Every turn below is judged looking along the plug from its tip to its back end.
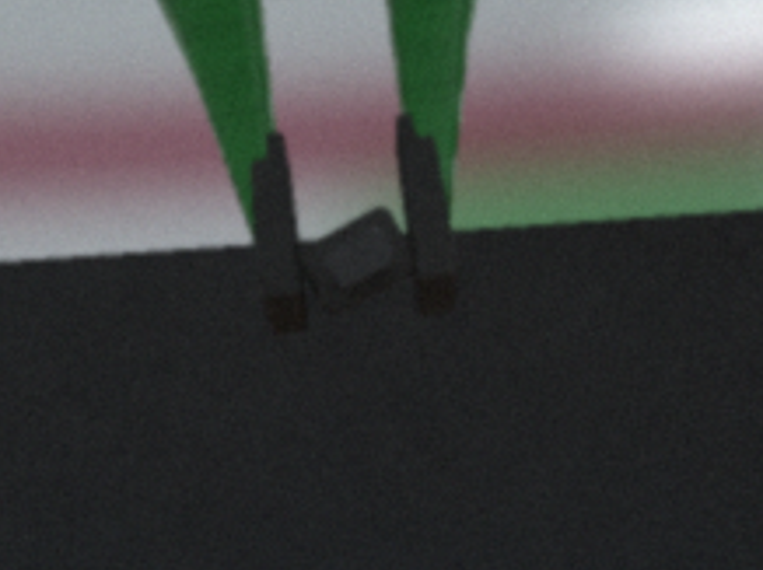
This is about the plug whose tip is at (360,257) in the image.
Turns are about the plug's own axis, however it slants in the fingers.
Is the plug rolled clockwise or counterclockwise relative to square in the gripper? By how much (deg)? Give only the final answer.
21.4 degrees counterclockwise

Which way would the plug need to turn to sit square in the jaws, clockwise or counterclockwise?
clockwise

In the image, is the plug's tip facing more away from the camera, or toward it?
toward
